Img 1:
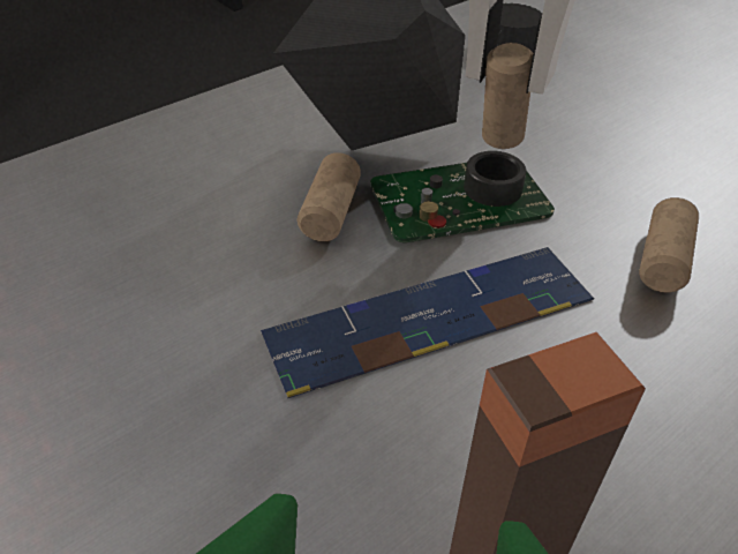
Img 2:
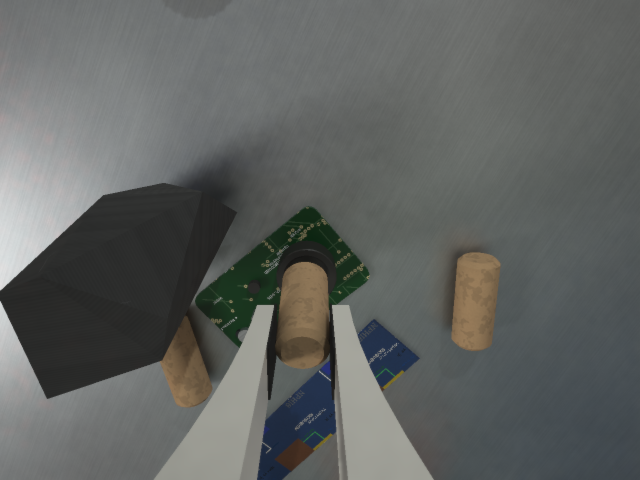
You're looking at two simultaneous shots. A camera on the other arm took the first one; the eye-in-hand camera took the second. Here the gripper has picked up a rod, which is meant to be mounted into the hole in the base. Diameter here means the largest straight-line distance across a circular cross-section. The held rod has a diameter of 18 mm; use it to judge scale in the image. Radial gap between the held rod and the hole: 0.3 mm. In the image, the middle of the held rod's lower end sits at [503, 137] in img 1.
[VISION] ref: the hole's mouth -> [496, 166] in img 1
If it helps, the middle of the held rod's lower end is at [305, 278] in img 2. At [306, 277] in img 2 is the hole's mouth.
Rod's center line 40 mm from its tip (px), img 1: [510, 59]
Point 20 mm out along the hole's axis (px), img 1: [503, 126]
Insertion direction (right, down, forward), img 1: [-0.01, 0.72, 0.69]
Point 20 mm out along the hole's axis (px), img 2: [305, 297]
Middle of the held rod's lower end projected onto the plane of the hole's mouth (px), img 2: [305, 267]
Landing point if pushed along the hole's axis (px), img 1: [499, 160]
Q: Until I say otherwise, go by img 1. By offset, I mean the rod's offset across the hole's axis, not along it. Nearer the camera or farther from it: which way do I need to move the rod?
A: Nearer the camera.
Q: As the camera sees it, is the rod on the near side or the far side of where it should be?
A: the far side
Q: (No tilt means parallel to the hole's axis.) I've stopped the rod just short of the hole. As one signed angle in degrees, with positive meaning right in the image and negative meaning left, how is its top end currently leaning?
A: -3°
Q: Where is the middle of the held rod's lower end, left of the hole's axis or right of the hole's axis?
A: Right
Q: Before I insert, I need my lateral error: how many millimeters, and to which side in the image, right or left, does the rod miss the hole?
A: 1 mm, right
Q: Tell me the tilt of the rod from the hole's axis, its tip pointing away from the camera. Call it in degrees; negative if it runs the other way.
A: 12
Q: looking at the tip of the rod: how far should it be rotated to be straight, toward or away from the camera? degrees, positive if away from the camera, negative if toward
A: -12°
